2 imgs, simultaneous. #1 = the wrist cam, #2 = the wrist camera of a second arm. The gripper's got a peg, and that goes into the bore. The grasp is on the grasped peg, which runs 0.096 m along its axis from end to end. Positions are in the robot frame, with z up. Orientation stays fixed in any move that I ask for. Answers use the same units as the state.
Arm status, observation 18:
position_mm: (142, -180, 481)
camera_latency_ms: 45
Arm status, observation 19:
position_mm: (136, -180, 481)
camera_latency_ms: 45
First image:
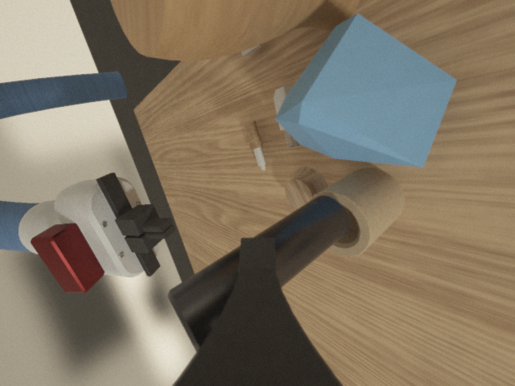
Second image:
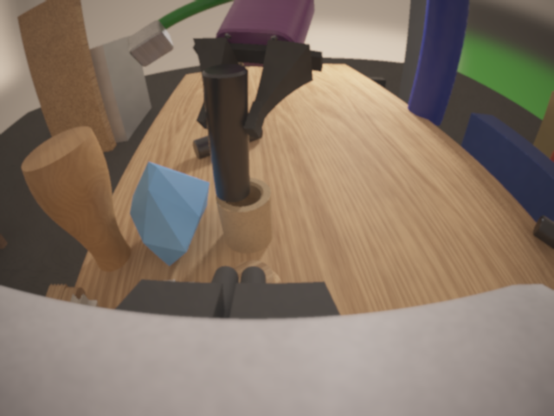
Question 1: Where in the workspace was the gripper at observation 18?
(142, -180, 481)

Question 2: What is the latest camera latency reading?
45 ms
